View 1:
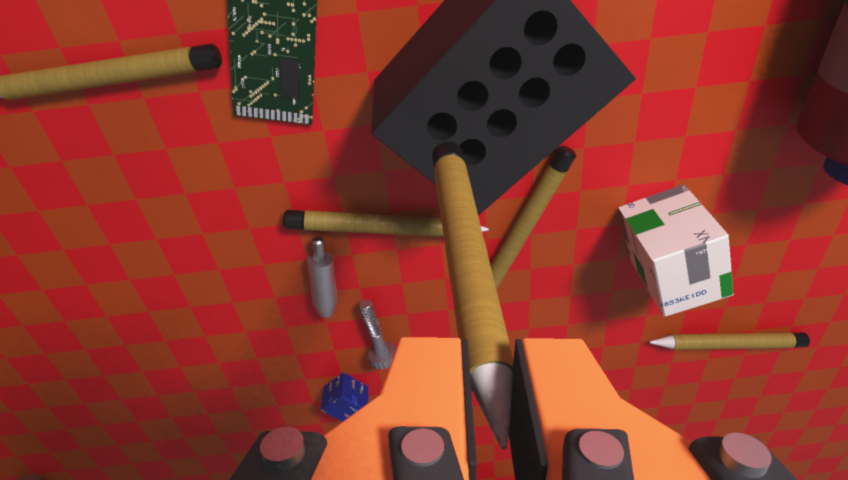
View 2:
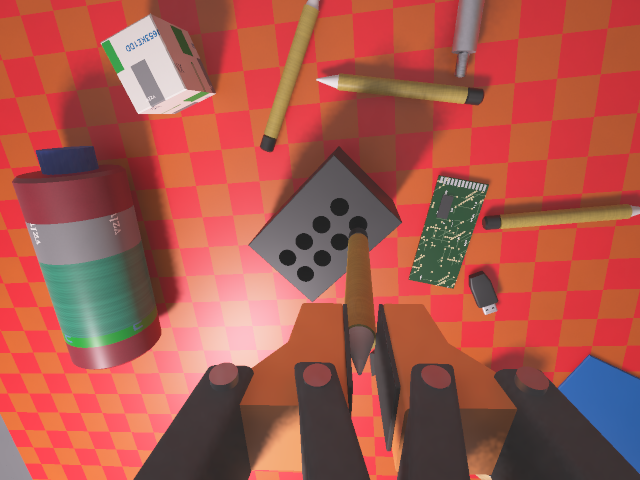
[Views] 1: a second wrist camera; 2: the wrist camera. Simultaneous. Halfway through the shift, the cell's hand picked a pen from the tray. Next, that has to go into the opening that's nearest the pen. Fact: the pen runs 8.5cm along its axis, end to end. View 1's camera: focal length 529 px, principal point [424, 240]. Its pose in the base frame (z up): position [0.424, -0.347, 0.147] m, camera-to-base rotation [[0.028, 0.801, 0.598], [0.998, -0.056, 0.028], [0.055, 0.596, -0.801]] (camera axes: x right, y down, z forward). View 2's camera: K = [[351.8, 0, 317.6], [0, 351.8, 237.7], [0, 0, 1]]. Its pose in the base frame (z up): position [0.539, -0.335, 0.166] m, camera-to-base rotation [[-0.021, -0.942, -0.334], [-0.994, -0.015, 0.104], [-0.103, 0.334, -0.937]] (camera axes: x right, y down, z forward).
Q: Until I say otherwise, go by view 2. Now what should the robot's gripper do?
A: It's lined up and straight, so guide it straight in.
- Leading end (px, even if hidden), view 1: [447, 153]
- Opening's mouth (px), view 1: [442, 126]
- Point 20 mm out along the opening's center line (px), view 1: [448, 159]
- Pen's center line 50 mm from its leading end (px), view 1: [471, 277]
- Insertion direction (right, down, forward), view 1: [-0.06, -0.60, 0.80]
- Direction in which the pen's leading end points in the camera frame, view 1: [-0.06, -0.60, 0.80]
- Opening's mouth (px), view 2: [358, 224]
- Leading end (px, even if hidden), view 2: [358, 235]
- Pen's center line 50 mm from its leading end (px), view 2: [358, 291]
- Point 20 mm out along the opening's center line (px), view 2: [358, 239]
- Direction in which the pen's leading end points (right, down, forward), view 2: [0.10, -0.33, 0.94]
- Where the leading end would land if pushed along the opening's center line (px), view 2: [358, 224]
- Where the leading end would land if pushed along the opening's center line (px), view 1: [442, 127]
